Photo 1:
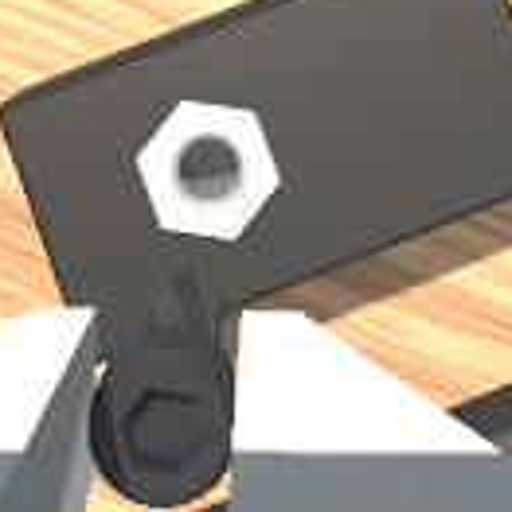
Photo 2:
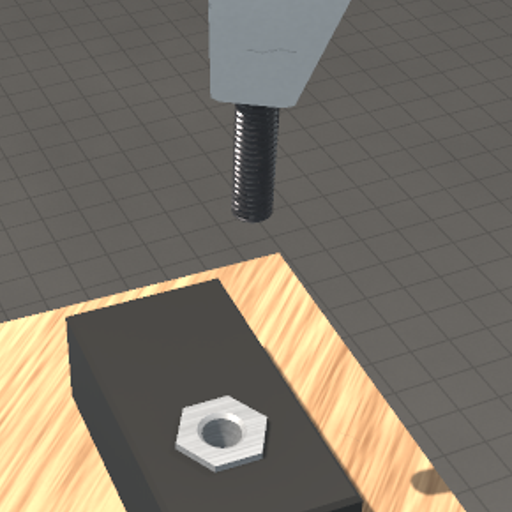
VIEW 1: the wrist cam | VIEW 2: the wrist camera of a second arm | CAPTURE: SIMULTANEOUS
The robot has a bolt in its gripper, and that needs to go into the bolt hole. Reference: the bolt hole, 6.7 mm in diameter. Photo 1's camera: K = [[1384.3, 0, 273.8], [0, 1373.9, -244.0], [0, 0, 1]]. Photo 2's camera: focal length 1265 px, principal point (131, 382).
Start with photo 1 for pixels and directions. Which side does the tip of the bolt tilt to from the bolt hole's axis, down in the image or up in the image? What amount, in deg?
0°
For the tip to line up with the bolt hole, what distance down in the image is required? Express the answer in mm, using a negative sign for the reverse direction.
-3
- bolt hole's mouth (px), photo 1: (208, 170)
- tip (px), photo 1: (187, 309)
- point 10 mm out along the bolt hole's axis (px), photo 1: (204, 187)
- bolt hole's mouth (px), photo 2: (221, 430)
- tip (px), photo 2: (251, 211)
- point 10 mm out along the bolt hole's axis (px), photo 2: (223, 386)
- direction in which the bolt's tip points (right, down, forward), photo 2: [0.02, 0.72, 0.70]
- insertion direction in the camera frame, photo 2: [0.02, 0.72, 0.70]
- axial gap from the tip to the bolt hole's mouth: 44 mm
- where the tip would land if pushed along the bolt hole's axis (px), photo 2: (240, 429)
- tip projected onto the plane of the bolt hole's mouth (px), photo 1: (210, 198)
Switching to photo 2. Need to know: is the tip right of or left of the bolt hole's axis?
right
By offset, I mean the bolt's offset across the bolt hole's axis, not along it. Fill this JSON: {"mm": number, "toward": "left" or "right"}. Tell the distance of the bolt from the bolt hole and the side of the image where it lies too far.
{"mm": 3, "toward": "right"}
